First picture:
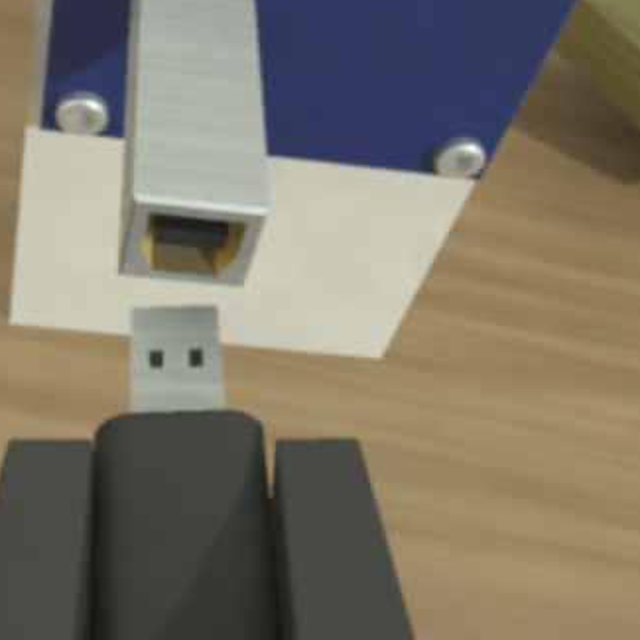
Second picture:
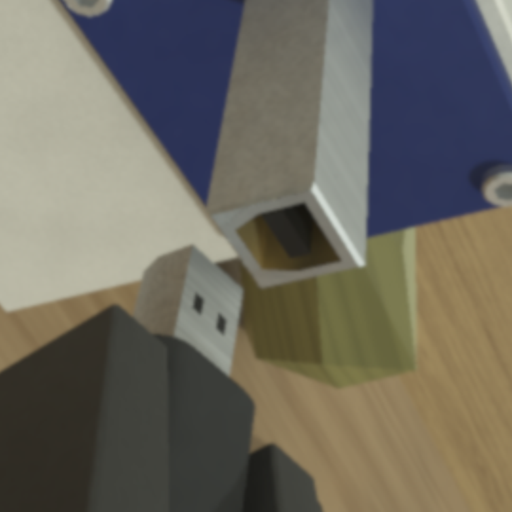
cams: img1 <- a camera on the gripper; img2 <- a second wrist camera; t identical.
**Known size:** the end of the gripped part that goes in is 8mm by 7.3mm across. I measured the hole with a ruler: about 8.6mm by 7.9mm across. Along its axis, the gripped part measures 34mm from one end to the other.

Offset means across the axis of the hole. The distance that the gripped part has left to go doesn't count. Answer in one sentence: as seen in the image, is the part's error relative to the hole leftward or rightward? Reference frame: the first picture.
Its error is leftward.
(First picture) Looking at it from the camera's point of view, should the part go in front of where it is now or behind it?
front
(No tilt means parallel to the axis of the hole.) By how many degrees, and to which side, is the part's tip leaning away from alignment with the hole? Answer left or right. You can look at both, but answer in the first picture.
2 degrees, left
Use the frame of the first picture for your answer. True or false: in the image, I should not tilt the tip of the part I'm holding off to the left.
True
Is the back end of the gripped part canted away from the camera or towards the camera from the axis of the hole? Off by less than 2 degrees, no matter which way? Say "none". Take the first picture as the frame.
Away
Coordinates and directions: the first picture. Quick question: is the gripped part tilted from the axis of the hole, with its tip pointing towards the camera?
Yes
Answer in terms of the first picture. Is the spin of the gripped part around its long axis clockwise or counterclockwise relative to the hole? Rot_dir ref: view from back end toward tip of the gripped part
Counterclockwise
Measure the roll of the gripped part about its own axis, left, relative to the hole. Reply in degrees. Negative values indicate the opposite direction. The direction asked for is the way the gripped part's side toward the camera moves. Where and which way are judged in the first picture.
10
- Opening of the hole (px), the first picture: [191, 246]
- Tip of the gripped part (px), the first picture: [174, 325]
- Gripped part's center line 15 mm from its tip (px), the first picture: [180, 475]
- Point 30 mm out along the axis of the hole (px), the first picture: [194, 580]
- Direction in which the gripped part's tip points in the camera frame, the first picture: [-0.04, -0.76, 0.65]
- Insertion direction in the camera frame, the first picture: [0.00, -0.72, 0.69]
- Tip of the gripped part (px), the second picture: [189, 275]
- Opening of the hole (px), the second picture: [285, 241]
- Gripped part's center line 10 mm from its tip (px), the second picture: [171, 362]
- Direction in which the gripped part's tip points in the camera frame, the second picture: [0.19, -0.70, 0.69]
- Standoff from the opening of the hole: 1.3 mm
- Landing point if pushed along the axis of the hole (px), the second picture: [191, 264]
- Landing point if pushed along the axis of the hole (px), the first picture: [174, 314]
